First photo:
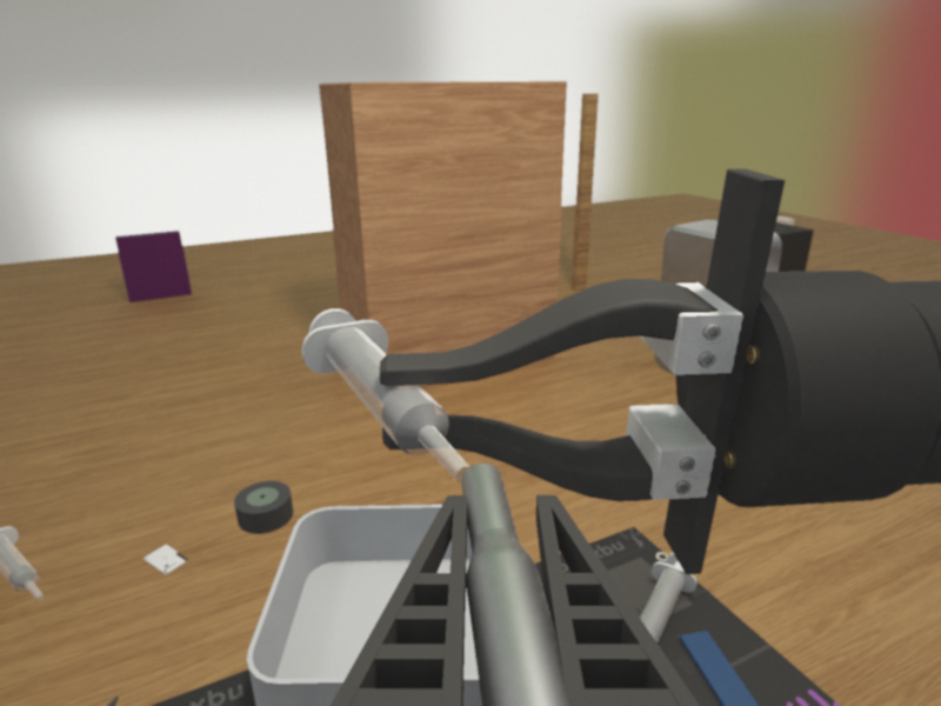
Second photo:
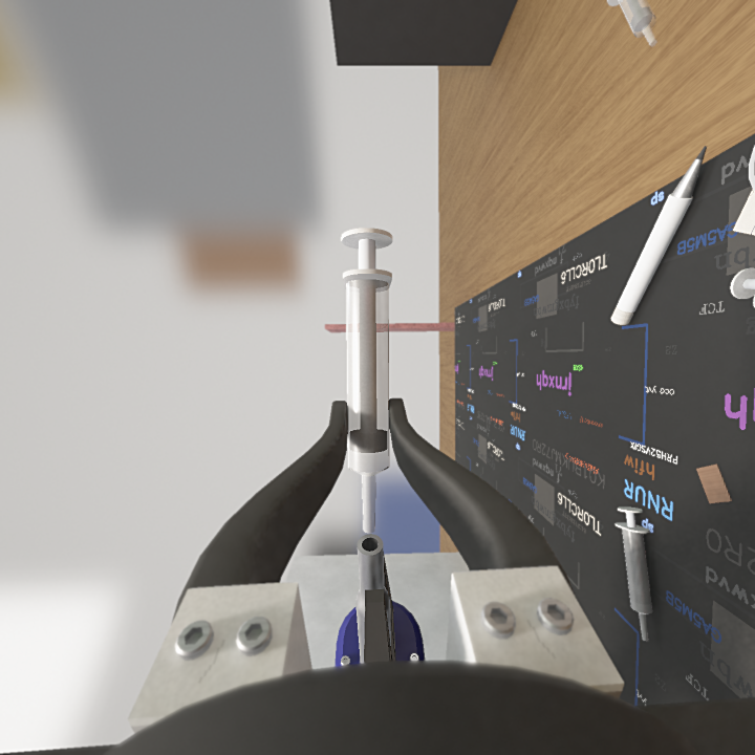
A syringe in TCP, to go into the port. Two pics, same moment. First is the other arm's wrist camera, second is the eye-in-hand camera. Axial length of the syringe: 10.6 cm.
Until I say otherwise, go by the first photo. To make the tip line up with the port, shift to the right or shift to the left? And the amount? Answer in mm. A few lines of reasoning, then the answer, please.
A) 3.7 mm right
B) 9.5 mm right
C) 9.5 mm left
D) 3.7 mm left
Tip at [464, 474], port at [481, 481]
Gap along the axis ≈ 2.8 mm
Pushed straight in, it lands at [465, 481]
Its miss has a component of 16.1 px to the left
Scale that way ≈ 4.41 px/mm
Offset = 16.1 / 4.41 = 3.7 mm
Final answer: A

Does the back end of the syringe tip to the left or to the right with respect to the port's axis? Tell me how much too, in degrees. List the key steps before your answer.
Tip at [464, 474]
50 mm back along its center line: [387, 391]
If it were straight, that would be at [447, 378]
The difference has a component of 61.1 px to the left
At about 3.35 px/mm, that's 61.1 / 3.35 = 18.2 mm
Its back end leans asin(18.2 / 50) = 21° that way, so its tip points to the right
Final answer: Left, 21°

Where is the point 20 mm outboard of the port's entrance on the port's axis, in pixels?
[471, 434]

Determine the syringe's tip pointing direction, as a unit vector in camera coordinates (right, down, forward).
[0.46, 0.33, -0.82]

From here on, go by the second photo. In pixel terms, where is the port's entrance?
[370, 544]

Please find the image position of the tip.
[369, 530]

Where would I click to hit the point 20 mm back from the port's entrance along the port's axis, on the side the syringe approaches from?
[367, 500]

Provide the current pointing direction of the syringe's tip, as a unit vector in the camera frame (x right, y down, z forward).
[0.01, 1.00, 0.04]

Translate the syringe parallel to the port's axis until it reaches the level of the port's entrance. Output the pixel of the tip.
[369, 536]
